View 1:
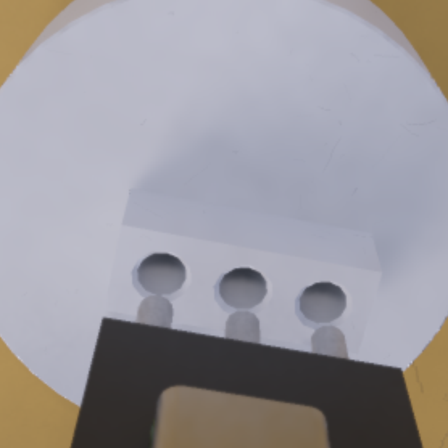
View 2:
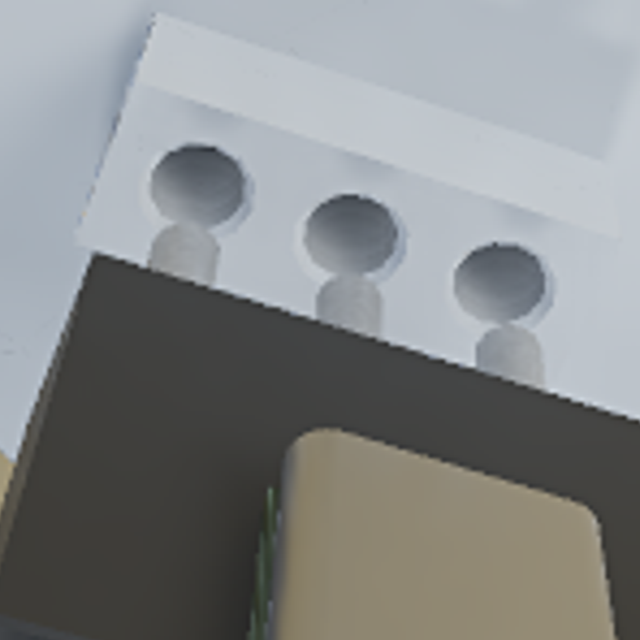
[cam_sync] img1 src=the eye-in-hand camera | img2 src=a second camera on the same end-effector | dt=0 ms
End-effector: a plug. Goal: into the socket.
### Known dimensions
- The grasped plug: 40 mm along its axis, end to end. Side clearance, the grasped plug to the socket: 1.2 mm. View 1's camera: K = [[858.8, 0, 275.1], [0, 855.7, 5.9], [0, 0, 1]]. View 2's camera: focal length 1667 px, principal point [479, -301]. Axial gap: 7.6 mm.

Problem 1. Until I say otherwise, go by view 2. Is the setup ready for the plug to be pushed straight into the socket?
Yes. It's lined up and straight, so push it straight in.
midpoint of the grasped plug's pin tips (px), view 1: [242, 325]
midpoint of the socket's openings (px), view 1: [243, 291]
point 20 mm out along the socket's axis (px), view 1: [244, 387]
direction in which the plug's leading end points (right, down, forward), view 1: [-0.04, -0.27, 0.96]
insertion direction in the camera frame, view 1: [-0.04, -0.27, 0.96]
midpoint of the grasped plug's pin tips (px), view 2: [349, 303]
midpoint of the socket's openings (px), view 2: [350, 241]
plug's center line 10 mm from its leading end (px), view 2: [344, 400]
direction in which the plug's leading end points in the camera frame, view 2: [-0.05, -0.27, 0.96]
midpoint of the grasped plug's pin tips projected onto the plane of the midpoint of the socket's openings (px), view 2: [352, 240]
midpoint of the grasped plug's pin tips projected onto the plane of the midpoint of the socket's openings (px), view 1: [242, 292]
